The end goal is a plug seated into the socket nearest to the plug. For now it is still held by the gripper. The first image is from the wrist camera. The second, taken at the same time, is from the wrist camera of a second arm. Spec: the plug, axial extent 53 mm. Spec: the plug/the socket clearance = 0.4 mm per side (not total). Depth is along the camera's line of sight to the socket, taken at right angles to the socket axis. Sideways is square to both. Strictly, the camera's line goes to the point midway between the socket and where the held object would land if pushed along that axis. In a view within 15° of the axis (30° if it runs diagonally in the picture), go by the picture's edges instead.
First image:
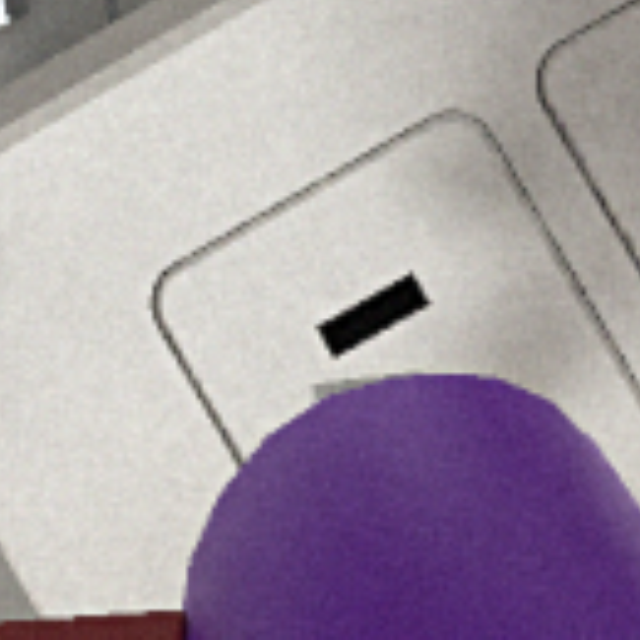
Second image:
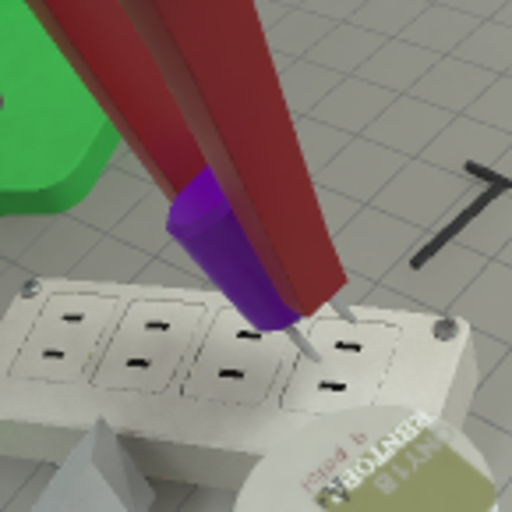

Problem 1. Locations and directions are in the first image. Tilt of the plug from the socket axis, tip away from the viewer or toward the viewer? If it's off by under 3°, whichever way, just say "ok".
away
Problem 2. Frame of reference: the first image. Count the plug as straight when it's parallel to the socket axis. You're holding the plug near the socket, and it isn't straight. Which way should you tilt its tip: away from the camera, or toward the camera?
toward
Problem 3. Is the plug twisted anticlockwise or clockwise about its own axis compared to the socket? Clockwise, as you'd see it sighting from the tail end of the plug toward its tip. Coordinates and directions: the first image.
clockwise
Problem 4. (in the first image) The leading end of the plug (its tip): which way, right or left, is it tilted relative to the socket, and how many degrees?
Left, 13°
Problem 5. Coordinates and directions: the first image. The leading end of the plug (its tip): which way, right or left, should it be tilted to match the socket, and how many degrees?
Right, 13°
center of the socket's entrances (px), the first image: [424, 404]
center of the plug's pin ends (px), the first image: [370, 510]
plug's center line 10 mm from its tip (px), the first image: [392, 583]
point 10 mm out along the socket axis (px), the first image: [397, 495]
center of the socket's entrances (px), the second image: [340, 366]
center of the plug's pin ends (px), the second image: [332, 339]
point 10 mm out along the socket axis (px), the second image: [331, 341]
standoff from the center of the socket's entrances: 11.8 mm
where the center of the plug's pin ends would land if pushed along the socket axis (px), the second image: [342, 369]
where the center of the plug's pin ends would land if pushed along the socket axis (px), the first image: [404, 400]
